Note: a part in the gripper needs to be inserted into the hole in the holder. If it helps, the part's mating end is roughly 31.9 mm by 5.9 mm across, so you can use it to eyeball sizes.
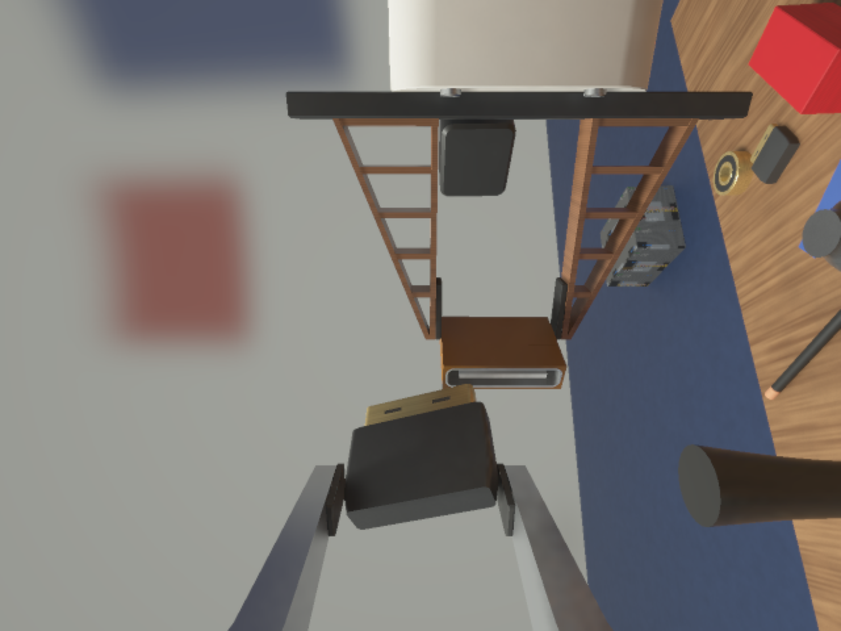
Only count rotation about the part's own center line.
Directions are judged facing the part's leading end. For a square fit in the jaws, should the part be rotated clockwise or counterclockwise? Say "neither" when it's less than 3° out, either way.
counterclockwise
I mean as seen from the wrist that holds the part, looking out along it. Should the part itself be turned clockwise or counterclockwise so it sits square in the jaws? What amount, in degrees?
18° clockwise
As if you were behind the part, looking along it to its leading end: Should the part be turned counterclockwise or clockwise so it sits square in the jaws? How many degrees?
18° clockwise
